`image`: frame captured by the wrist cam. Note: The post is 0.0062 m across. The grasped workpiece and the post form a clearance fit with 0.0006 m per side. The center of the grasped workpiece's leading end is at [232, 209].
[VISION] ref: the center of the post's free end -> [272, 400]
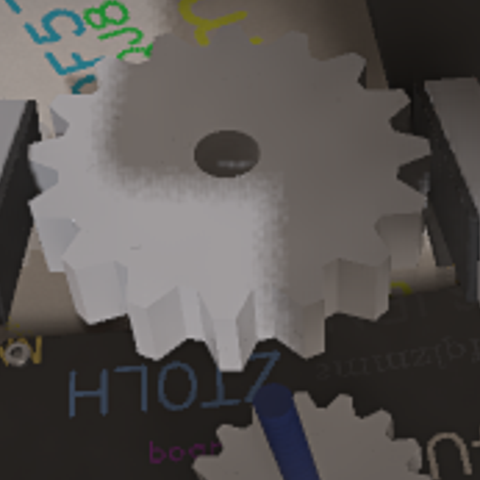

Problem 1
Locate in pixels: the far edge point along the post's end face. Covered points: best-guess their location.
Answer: [267, 384]

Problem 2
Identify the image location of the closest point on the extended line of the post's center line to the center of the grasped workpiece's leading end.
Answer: [208, 212]

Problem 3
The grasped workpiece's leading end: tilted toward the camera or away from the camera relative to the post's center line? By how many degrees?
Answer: toward, 2°

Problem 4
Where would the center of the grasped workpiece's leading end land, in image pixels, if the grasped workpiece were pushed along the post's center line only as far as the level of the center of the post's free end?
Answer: [291, 398]

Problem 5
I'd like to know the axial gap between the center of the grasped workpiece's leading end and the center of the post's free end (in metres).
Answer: 0.050 m

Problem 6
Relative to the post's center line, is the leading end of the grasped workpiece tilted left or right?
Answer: left

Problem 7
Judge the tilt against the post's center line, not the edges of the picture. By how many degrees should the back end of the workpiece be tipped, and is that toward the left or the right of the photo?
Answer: 7°, toward the left.

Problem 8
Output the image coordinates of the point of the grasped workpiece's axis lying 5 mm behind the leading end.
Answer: [229, 181]

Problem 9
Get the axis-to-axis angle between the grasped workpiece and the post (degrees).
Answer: 7°
